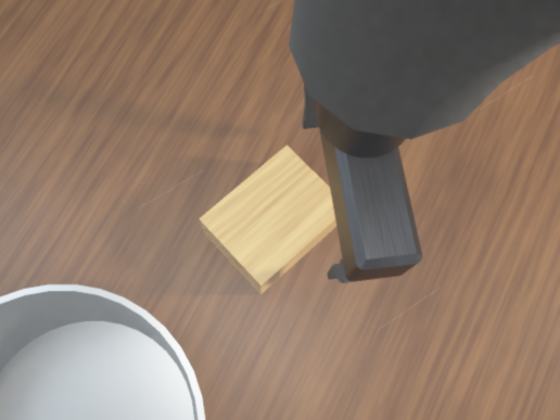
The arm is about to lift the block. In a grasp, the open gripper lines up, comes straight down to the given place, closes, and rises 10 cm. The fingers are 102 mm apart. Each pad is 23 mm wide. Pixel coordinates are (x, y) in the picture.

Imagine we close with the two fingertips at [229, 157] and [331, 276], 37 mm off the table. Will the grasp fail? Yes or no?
Yes
